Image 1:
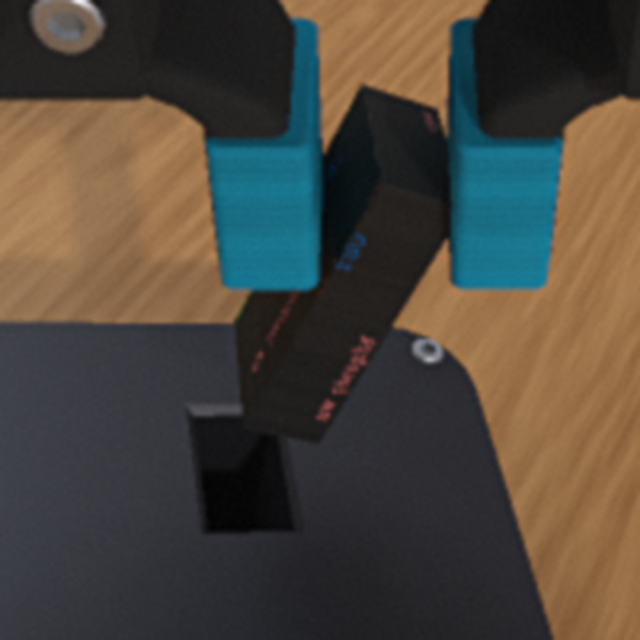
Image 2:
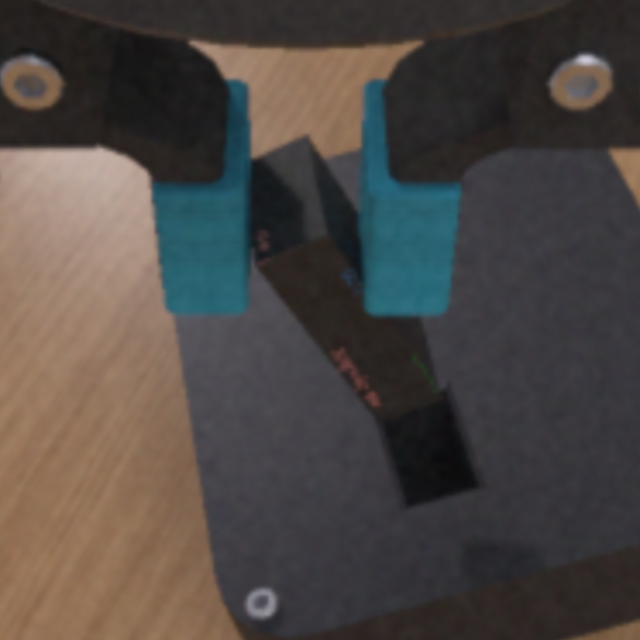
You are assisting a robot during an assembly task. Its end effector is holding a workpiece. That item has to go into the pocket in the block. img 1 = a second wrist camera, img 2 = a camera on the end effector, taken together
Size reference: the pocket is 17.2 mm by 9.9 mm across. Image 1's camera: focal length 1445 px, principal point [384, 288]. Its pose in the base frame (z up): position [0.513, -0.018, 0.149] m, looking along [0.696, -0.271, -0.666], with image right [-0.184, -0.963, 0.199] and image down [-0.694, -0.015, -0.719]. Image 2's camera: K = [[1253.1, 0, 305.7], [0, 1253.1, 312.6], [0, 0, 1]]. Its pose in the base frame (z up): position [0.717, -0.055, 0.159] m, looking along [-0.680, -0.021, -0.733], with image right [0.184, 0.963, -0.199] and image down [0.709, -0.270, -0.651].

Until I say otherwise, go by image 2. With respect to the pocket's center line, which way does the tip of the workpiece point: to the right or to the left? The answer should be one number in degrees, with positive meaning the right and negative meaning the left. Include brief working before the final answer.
Tip at [398, 361]
30 mm back along its center line: [295, 217]
If it were straight, that would be at [358, 190]
The difference has a component of 67.4 px to the left
At about 9.16 px/mm, that's 67.4 / 9.16 = 7.4 mm
Its tail end leans asin(7.4 / 30) = 14° that way, so its tip points to the right
Answer: 14

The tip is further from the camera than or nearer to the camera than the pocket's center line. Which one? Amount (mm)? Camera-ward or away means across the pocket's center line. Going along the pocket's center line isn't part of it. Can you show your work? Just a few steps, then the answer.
Image 2: tip at [398, 361], pocket at [425, 442]
Image 1: tip at [274, 381], pocket at [243, 466]
Let g be the gap along the axis, d the offset away from image 2's camera, and s the offset to the right in image 2
s ≈ -1.1 mm
In image 2 it looks 10.6 mm out along the axis: 0.59 g + 0.81 d = 10.6
In image 1 it looks 9.5 mm out along the axis: 0.64 g - 0.75 d - 0.16 s = 9.5
Solving: g = 16.1 mm, d = 1.3 mm
Answer: Further, 1.3 mm

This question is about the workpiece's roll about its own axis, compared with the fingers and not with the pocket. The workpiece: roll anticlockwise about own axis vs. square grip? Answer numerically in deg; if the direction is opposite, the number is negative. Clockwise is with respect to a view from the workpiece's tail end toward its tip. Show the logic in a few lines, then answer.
Across its tip, its midline runs from [368, 374] to [429, 349]
Square in the fingers, that would run from [367, 370] to [430, 353]
So it's rolled about 8° anticlockwise
Answer: 8

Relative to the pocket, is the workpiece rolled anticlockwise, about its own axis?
No

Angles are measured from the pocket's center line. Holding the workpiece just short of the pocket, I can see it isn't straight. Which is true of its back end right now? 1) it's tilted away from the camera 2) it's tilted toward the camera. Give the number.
2

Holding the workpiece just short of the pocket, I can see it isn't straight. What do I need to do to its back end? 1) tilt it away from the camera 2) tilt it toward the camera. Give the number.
1
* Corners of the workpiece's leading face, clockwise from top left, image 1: [233, 321], [304, 339], [318, 445], [242, 428]
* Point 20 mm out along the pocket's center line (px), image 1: [268, 346]
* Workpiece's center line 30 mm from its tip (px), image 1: [395, 172]
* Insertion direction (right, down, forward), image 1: [-0.20, 0.72, 0.67]
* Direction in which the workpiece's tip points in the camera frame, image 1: [-0.43, 0.70, 0.57]
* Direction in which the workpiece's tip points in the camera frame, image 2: [0.43, 0.55, 0.71]
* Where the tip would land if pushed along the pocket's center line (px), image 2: [415, 435]
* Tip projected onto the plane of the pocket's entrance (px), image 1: [253, 477]
